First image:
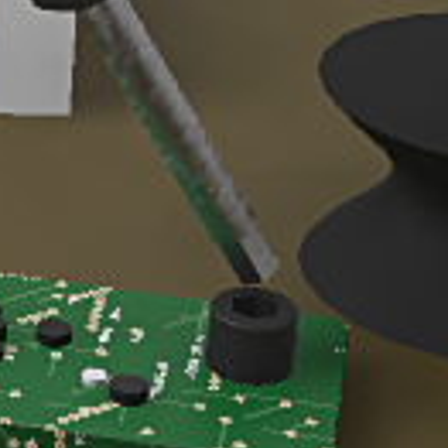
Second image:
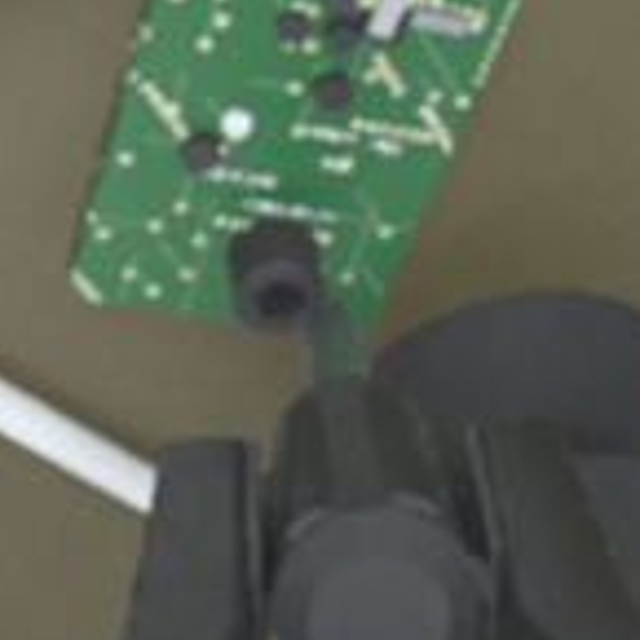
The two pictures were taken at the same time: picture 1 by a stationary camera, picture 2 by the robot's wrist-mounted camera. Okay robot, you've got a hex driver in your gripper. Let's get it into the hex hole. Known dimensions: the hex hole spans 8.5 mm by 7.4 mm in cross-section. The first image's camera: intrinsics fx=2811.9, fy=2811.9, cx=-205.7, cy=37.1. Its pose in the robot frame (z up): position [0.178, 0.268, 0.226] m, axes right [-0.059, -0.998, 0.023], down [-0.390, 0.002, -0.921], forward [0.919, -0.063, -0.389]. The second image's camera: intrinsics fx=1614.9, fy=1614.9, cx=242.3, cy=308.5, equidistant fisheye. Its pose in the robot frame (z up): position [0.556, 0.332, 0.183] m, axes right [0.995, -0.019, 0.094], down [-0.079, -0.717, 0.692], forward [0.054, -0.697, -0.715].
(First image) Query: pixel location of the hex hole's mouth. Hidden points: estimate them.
x=254, y=306

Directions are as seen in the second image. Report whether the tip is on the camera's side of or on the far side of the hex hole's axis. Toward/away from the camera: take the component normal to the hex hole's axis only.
Far side

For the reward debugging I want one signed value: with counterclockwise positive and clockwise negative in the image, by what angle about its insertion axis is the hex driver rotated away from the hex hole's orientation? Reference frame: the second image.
18°

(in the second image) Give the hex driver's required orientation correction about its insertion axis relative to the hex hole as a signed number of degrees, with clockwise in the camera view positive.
18°

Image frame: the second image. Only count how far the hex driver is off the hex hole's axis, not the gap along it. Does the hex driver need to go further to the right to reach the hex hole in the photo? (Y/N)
N

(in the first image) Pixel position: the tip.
x=259, y=271

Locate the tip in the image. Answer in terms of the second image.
x=330, y=319

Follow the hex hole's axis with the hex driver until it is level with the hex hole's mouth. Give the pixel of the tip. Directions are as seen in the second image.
x=327, y=307

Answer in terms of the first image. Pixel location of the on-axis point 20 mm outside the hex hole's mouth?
x=265, y=195

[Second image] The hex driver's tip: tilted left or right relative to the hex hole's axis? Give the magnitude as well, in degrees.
Right, 1 deg

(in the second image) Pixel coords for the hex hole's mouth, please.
x=280, y=301

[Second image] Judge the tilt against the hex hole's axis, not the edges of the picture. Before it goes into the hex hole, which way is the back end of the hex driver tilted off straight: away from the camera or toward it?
The back end is tilted 32° toward the camera.

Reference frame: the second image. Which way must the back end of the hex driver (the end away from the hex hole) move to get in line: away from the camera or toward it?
Away from the camera

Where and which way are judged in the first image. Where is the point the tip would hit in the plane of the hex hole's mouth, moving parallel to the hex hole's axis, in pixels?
x=257, y=285

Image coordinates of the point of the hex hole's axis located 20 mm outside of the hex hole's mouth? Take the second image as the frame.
x=295, y=399

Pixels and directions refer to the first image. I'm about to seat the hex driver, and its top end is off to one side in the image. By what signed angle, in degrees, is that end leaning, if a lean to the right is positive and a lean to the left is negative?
-29°

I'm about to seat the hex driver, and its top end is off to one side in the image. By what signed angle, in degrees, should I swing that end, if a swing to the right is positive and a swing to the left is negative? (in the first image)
29°
